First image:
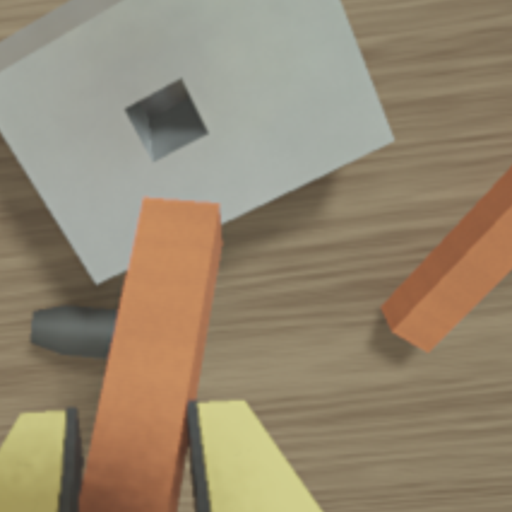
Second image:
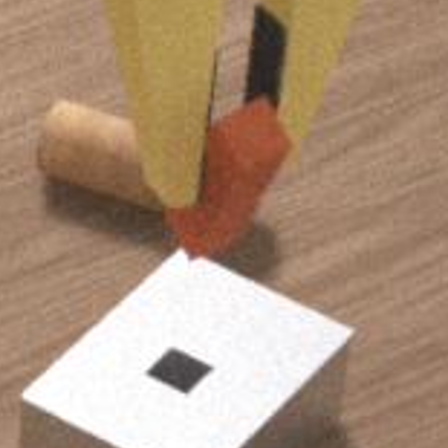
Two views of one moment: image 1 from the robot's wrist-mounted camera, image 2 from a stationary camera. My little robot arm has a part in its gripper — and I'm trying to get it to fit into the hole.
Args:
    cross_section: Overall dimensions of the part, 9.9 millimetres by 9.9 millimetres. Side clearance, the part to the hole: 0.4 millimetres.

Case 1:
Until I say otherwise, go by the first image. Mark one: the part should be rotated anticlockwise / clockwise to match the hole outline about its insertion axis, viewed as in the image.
anticlockwise
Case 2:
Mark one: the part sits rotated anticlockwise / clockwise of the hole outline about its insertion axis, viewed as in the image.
clockwise
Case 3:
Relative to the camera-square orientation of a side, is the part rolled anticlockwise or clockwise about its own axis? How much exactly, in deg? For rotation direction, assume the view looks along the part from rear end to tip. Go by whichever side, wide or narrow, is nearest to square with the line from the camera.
9° anticlockwise
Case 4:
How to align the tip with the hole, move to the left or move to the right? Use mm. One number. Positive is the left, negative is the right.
0.3
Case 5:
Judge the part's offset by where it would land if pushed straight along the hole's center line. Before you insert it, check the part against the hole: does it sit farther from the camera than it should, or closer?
Farther
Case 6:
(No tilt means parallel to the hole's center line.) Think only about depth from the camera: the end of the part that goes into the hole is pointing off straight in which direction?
Toward the camera
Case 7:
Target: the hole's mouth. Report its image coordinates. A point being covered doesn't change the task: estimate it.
(166, 121)
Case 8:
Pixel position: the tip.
(183, 221)
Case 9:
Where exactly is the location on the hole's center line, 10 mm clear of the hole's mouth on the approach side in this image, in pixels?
(169, 142)
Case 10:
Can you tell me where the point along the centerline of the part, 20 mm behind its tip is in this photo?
(157, 358)
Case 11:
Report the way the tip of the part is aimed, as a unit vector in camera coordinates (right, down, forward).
[0.20, -0.90, 0.39]
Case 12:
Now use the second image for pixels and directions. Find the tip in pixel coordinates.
(200, 229)
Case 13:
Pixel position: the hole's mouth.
(179, 370)
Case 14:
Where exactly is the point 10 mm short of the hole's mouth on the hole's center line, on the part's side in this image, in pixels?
(183, 332)
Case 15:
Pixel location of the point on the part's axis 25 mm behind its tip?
(222, 189)
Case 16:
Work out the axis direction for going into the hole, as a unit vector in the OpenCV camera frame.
[-0.02, 0.67, 0.74]
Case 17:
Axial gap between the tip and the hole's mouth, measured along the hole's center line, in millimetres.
36.3 mm
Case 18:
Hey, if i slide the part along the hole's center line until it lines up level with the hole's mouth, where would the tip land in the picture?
(183, 373)
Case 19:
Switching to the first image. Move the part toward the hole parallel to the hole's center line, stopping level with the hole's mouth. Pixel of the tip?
(169, 127)
